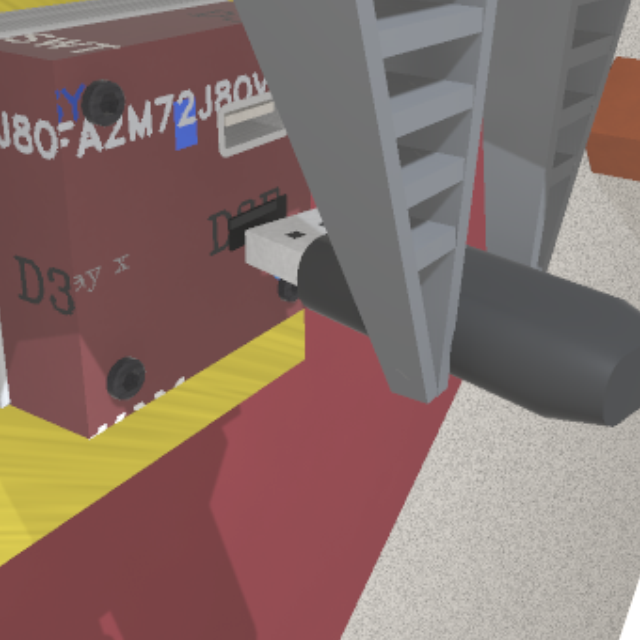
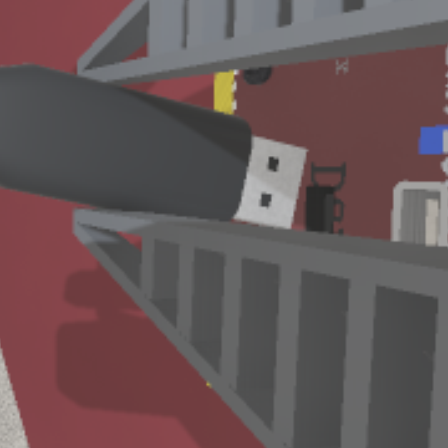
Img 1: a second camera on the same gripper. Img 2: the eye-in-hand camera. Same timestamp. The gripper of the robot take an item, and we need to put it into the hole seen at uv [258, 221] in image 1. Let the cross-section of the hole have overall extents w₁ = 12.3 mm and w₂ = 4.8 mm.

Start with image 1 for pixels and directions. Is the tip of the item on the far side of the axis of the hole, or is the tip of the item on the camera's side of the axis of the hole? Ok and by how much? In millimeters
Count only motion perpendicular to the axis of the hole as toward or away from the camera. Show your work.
Image 1: tip at [282, 234], hole at [258, 221]
Image 2: tip at [286, 188], hole at [318, 224]
Let g be the gap along the axis, d the offset away from image 1's camera, and s the offset downward in image 1
s ≈ 0.8 mm
In image 1 it looks 3.2 mm out along the axis: 0.79 g + 0.61 d = 3.2
In image 2 it looks -5.6 mm across the axis (down is positive): 0.82 d - 0.57 s = -5.6
Solving: g = 8.9 mm, d = -6.3 mm
=> camera's side, 6.3 mm
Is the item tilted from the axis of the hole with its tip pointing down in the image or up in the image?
up
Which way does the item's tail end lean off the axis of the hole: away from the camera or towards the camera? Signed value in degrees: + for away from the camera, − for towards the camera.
-10
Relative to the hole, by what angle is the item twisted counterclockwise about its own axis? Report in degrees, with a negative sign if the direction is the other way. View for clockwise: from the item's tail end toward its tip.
-1
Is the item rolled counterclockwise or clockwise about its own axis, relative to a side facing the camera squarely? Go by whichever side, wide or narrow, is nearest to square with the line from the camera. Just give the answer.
counterclockwise
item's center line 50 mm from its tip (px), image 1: [621, 370]
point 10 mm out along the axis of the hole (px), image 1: [317, 237]
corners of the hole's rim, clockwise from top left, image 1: [227, 219], [286, 193], [287, 224], [229, 252]
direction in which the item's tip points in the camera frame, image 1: [-0.76, -0.22, 0.61]
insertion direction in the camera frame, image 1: [-0.87, -0.18, 0.46]
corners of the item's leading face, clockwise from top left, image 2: [281, 149], [308, 149], [291, 229], [265, 226]
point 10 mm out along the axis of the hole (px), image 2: [266, 226]
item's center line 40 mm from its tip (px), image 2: [53, 135]
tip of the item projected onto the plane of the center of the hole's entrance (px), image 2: [333, 187]
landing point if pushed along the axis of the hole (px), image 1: [228, 220]
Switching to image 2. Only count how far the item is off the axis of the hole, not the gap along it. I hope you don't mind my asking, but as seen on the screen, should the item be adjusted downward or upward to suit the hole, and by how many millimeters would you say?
Downward, 5.7 mm
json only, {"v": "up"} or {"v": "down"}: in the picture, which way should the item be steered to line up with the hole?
{"v": "down"}
